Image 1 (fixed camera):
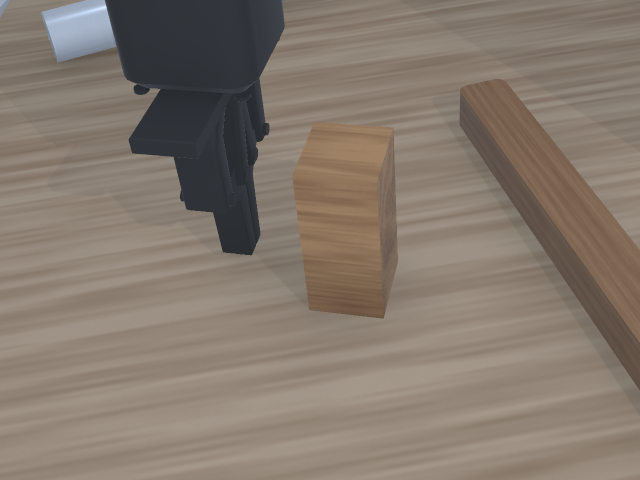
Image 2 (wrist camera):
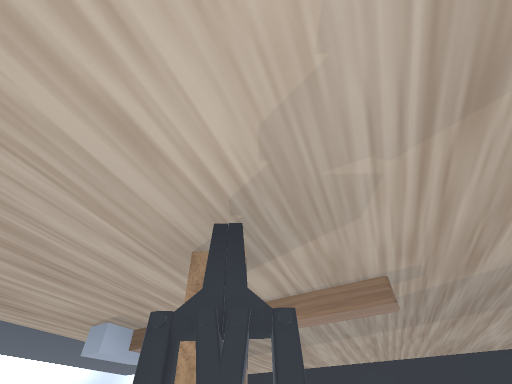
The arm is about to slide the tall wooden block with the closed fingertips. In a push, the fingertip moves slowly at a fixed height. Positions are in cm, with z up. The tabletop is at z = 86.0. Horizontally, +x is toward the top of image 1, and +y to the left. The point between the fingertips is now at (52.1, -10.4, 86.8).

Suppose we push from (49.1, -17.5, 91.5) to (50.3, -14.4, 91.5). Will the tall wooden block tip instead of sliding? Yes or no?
Yes
